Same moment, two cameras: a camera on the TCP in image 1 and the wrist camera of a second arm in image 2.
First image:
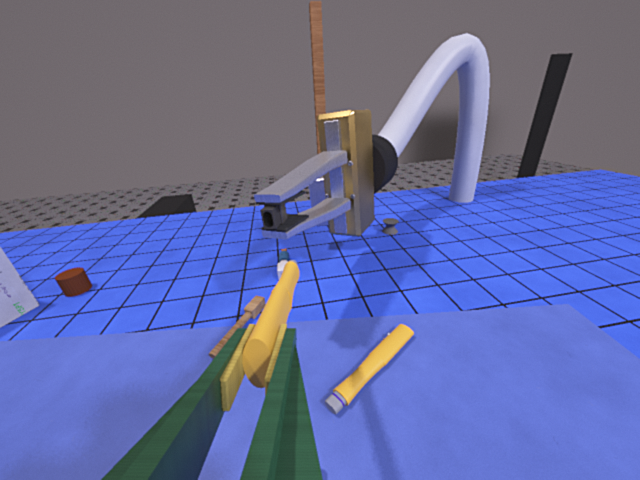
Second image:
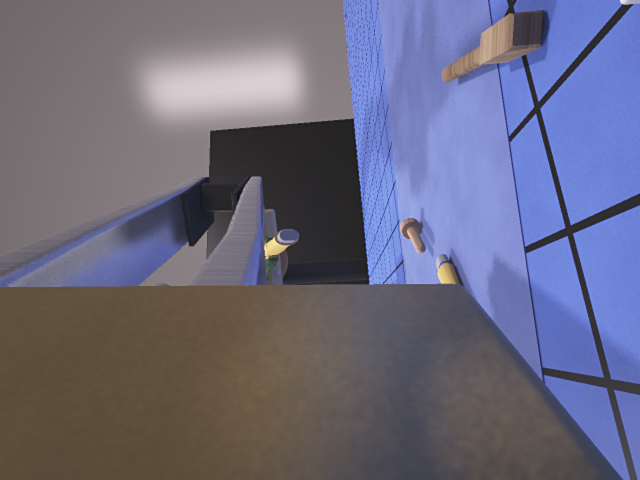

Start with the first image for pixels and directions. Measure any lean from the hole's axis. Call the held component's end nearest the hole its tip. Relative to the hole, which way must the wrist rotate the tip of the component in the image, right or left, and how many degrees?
Right, 9 degrees
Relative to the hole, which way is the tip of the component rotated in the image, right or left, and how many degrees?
Left, 9 degrees
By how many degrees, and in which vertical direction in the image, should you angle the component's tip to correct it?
15° up
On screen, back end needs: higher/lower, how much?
Lower, 15°
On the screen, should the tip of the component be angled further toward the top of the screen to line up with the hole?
Yes
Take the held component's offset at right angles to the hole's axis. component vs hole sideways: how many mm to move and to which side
22.5 mm, left
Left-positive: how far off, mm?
-22.5 mm
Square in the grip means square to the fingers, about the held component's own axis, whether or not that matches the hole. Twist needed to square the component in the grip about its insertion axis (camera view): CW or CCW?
CW
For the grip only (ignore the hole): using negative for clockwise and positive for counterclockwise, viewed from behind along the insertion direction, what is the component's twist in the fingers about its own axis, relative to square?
6°
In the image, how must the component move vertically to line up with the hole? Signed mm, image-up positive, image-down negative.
+25.1 mm
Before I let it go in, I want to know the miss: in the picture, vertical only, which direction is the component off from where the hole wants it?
Down
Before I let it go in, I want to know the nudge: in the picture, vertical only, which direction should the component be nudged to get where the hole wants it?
Up
